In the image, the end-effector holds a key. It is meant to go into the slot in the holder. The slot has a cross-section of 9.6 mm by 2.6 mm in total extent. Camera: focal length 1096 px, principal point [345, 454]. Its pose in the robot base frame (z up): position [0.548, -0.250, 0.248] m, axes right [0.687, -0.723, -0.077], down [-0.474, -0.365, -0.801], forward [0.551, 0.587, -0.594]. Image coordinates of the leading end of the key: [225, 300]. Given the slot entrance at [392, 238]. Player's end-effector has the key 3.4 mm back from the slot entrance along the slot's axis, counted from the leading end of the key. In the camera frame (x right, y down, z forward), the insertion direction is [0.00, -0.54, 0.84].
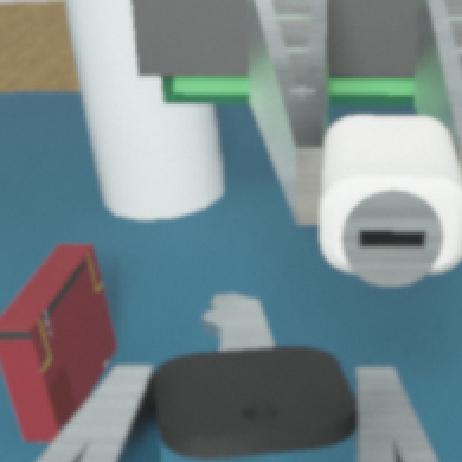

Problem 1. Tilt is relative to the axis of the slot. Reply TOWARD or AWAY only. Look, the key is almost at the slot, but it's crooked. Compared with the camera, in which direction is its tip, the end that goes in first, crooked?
AWAY
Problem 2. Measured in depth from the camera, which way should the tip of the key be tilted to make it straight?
Toward the camera
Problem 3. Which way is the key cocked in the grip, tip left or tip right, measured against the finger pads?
Left
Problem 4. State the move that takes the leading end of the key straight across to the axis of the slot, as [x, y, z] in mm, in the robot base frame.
[17.5, -17.5, 6.2]
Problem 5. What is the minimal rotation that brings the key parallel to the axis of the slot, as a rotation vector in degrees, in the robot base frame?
[1, -2, -11]
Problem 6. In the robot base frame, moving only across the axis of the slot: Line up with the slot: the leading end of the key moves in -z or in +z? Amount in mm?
+z, 6.2 mm
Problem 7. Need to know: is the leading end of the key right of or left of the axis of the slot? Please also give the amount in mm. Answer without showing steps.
Left, 23.5 mm
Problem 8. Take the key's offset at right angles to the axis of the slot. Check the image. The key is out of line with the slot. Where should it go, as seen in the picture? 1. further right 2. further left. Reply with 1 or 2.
1
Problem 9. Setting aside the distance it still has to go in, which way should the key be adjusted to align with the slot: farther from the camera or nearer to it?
Nearer
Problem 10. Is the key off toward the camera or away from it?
away
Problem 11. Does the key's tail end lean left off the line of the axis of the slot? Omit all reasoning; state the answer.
No
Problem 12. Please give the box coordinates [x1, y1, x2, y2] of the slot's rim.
[358, 230, 426, 247]
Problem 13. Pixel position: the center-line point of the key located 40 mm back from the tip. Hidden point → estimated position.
[261, 427]
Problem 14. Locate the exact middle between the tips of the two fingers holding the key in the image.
[256, 414]
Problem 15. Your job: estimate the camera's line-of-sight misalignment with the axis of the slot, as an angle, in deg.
21.8°
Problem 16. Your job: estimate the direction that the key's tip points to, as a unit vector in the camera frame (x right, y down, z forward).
[-0.20, -0.48, 0.86]
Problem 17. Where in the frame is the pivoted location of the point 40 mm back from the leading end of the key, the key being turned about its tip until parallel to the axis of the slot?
[194, 449]
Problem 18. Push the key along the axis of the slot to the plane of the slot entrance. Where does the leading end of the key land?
[227, 291]
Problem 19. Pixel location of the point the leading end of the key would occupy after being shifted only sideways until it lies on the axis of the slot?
[393, 247]
